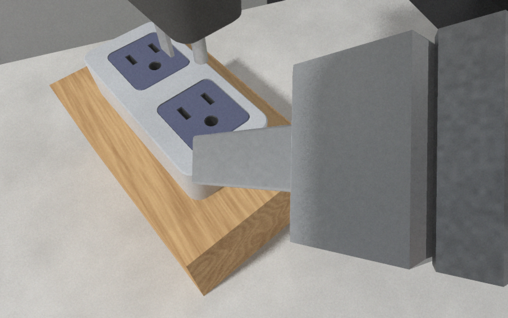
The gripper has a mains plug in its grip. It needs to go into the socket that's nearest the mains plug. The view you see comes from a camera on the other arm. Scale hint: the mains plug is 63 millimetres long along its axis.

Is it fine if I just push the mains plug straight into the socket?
Yes. It's lined up and straight, so push it straight in.
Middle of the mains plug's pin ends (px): (191, 52)
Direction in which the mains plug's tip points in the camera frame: [0.02, 0.53, 0.85]
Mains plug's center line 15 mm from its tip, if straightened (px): (184, 13)
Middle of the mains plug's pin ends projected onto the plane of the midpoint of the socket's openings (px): (202, 112)
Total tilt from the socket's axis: 0.4°
